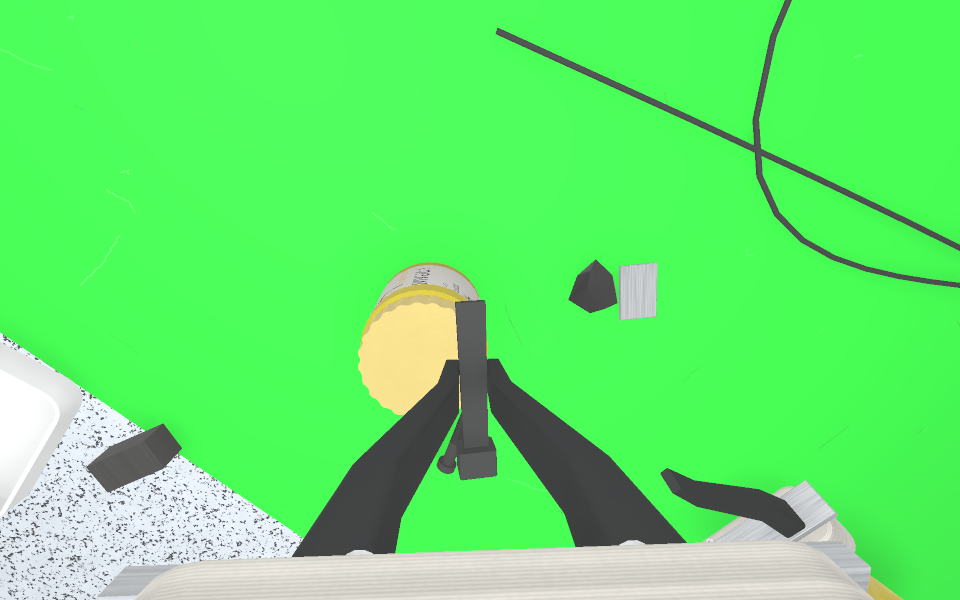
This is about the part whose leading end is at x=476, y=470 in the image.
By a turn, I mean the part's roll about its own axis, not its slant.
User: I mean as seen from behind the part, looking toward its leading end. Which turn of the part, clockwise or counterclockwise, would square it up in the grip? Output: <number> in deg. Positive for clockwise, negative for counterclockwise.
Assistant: 6.3
